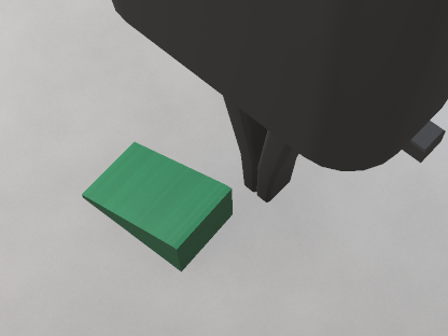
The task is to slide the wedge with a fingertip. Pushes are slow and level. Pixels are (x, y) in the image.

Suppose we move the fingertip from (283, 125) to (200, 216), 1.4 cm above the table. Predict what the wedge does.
It slides, and turns clockwise by about 30° (seen from above).
